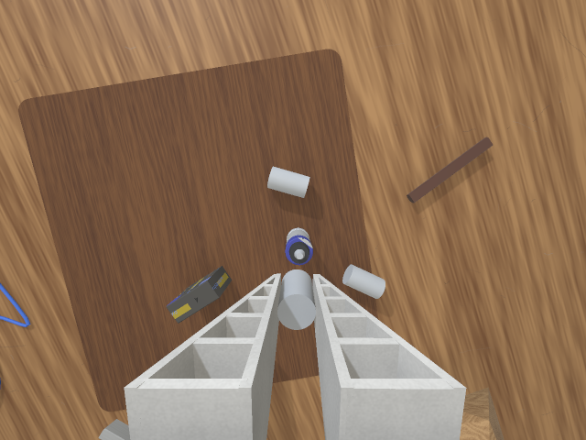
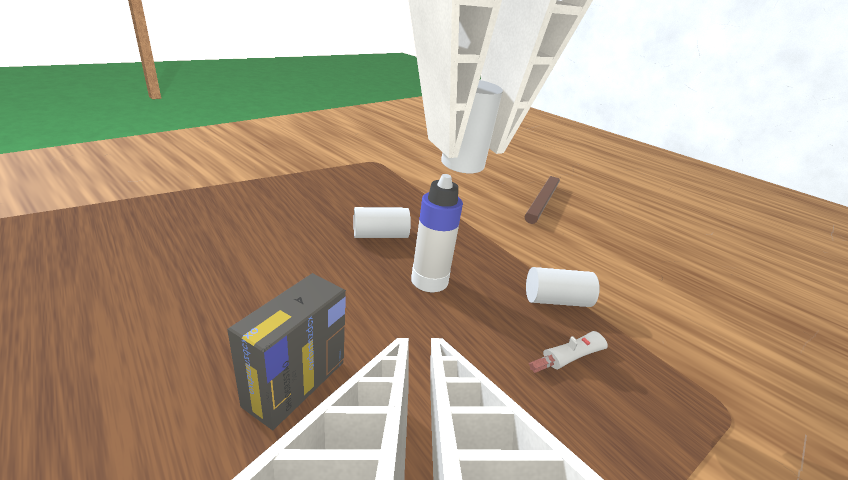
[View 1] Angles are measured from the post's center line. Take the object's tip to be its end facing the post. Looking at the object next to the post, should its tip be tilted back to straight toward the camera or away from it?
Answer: Its tip should be tilted back away from the camera.
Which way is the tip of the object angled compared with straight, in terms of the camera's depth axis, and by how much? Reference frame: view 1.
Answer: Toward the camera, 3.5°
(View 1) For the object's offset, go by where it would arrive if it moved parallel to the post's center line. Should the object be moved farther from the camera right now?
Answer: No
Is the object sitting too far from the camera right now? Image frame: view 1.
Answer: Yes
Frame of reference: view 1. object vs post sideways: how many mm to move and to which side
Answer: 2.9 mm, right
